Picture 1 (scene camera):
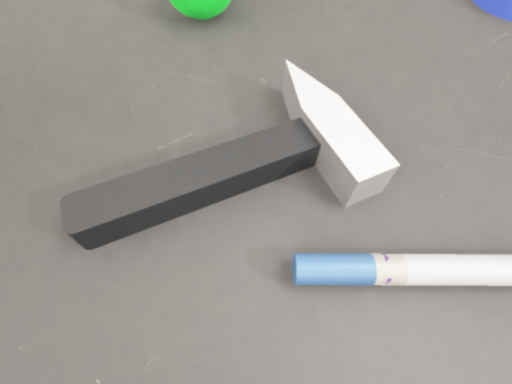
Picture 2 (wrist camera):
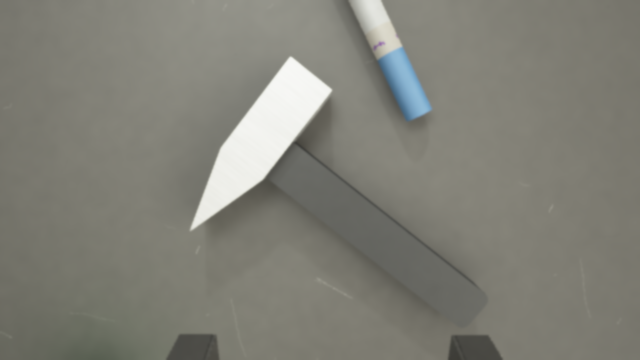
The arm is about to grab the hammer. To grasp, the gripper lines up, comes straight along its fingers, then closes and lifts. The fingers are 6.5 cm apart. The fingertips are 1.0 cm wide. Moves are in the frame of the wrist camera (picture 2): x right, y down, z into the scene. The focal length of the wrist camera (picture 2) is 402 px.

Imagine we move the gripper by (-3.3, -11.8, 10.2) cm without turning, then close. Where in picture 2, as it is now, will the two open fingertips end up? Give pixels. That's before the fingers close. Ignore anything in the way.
(204, 48) and (325, 48)

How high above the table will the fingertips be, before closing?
2.9 cm

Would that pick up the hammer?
No
